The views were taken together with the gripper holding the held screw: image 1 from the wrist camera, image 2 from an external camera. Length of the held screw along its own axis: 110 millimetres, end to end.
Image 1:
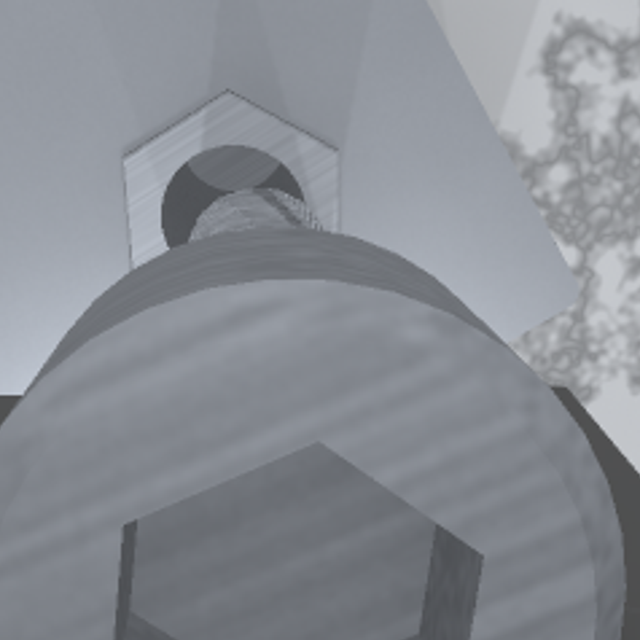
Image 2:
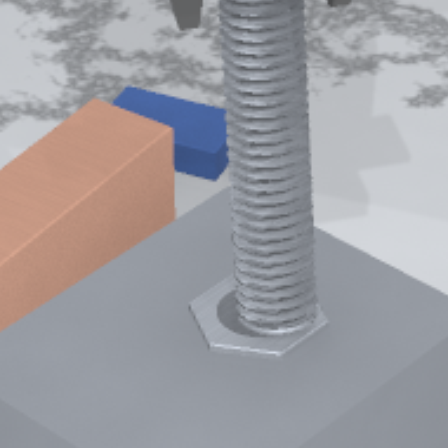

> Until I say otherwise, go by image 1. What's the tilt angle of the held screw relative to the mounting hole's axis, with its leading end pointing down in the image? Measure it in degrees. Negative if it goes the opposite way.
7
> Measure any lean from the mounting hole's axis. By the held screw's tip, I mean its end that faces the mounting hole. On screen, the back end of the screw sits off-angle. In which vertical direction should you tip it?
Down
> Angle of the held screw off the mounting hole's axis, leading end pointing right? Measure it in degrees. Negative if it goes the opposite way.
0
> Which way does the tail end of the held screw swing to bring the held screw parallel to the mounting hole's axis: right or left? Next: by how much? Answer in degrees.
0°
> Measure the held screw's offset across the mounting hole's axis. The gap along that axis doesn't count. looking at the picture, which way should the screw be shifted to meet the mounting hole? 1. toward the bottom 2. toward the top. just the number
2
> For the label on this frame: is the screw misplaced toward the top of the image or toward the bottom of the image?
Bottom
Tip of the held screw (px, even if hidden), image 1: [257, 256]
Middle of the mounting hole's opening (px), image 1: [234, 218]
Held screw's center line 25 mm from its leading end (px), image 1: [260, 288]
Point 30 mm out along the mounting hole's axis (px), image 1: [234, 281]
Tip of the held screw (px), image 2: [277, 315]
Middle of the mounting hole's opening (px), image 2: [258, 310]
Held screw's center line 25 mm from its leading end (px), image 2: [272, 225]
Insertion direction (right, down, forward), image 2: [0.03, 0.82, 0.57]
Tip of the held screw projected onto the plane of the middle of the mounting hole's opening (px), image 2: [277, 321]
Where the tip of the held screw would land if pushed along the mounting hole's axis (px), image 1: [257, 253]
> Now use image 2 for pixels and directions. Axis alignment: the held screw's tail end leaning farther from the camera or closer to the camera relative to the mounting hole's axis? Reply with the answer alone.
Farther
